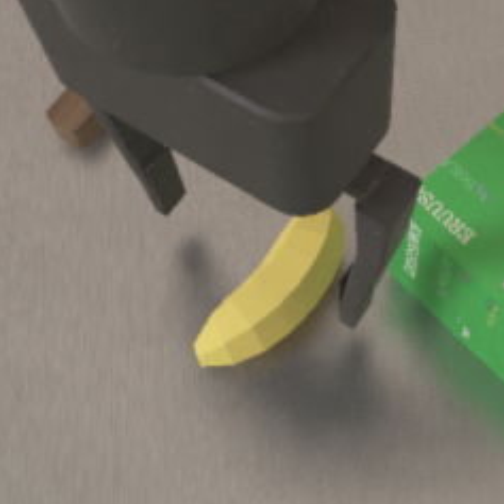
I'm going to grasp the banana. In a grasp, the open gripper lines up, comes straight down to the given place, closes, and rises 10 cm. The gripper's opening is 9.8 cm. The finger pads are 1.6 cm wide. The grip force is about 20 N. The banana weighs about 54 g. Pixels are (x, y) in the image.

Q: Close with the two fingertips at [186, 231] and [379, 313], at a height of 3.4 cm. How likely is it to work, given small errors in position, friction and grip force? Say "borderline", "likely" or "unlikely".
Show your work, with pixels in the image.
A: Way in: clear.
Between the pads: nothing. They close 0.4 cm short of it.
Answer: unlikely
